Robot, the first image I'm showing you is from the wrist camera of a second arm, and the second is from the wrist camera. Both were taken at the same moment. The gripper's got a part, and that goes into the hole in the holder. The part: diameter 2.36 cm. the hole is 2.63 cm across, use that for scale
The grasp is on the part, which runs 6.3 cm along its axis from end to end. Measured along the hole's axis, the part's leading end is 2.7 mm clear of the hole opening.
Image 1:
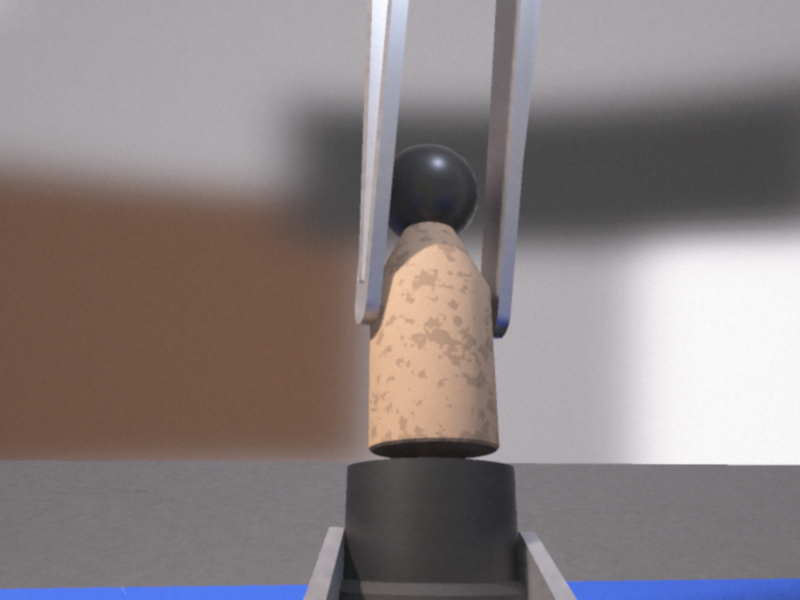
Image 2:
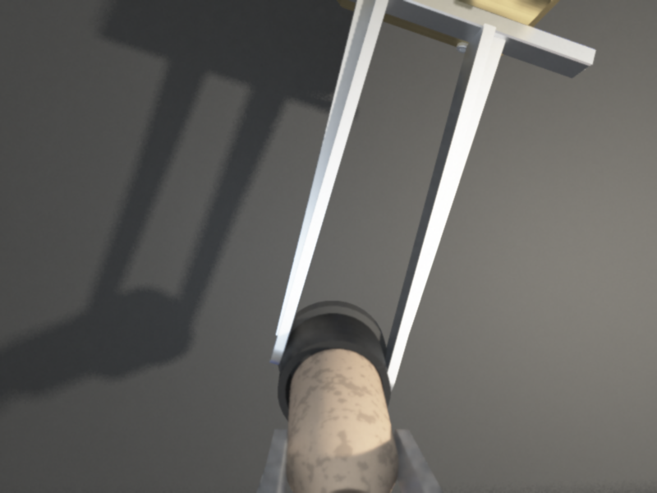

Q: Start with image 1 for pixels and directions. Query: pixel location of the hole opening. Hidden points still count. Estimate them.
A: x=430, y=468

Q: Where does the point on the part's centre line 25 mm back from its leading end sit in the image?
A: x=430, y=321

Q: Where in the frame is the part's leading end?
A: x=433, y=451

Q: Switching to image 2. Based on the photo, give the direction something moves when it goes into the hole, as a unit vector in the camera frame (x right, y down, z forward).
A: [-0.02, -0.27, 0.96]

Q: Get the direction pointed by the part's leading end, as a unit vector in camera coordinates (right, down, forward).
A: [-0.03, -0.28, 0.96]

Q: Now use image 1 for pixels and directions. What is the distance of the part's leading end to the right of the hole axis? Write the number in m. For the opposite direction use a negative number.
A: +0.0007

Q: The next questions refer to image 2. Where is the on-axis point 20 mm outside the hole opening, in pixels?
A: x=337, y=438

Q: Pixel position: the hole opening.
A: x=334, y=392

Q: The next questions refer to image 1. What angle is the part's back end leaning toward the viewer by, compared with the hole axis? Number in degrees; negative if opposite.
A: -1

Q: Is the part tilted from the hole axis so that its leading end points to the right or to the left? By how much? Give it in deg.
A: 1° right

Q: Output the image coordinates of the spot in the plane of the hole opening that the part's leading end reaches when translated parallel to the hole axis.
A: x=433, y=467

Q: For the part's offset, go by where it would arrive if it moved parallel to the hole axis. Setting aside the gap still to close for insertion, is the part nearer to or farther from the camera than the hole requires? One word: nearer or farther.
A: nearer

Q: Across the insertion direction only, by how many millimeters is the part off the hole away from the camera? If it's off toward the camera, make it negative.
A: -2.6 mm

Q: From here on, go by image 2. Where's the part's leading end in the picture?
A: x=335, y=389

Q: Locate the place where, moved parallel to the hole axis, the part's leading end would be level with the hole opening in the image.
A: x=335, y=383

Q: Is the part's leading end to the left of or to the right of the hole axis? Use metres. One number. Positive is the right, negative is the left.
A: +0.0005
